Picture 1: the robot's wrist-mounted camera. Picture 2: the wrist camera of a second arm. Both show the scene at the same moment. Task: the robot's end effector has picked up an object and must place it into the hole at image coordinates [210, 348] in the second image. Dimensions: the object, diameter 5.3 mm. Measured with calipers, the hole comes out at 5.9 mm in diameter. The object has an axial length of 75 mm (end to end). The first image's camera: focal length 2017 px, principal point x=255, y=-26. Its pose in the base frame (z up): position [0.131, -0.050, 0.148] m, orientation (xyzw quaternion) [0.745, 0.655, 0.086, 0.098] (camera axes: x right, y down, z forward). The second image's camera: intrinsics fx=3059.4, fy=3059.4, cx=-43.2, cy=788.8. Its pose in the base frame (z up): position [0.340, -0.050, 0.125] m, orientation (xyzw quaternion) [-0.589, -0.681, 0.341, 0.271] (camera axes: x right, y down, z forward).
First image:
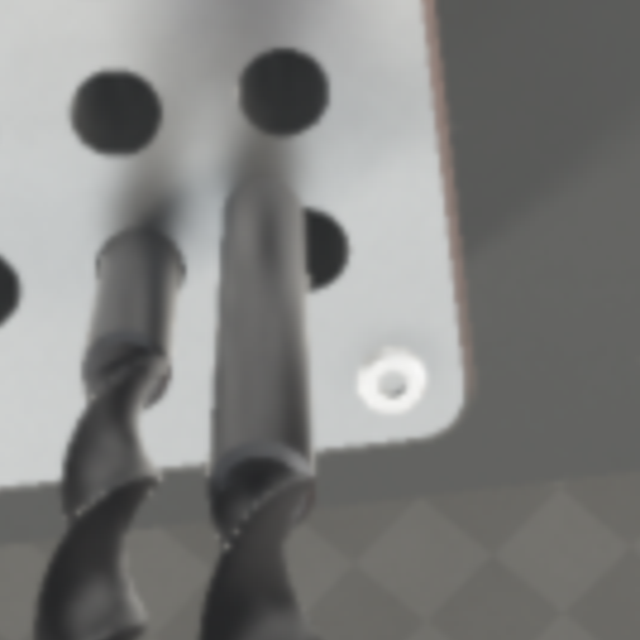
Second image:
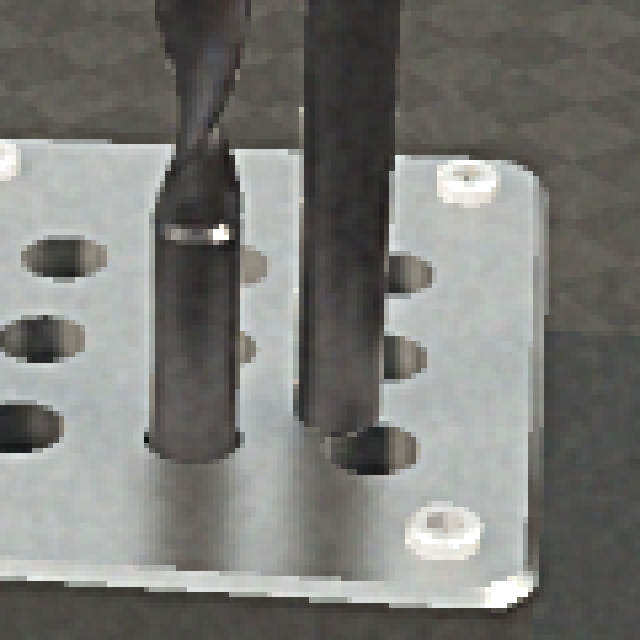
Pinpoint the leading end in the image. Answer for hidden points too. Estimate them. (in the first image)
x=263, y=212

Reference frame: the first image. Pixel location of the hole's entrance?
x=115, y=113

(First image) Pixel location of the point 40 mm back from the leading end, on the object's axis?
x=260, y=568

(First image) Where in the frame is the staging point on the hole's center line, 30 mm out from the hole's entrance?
x=74, y=314

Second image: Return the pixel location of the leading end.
x=337, y=417

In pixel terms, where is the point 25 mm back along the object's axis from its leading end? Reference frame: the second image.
x=352, y=36

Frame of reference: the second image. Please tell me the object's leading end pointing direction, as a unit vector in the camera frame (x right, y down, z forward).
[0.05, 0.77, 0.64]

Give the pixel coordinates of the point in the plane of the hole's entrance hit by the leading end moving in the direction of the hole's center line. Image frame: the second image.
x=336, y=420

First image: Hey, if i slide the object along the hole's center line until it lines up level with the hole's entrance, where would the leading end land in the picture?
x=263, y=211

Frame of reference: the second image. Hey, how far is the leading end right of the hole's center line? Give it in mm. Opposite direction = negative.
+7.9

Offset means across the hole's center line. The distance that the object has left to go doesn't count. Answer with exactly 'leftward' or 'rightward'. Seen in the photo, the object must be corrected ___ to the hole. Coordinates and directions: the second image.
leftward

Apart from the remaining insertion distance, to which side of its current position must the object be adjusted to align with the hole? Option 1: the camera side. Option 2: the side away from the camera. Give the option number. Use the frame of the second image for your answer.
2

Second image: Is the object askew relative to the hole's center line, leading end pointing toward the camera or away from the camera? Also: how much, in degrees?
Away, 1°

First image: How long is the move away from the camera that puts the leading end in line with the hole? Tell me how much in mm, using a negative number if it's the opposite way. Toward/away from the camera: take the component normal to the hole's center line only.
-5.7

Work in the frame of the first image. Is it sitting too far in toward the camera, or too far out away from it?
Too far out away from it

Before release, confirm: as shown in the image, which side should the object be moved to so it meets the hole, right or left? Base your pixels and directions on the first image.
Left

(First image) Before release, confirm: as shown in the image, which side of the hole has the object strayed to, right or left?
Right
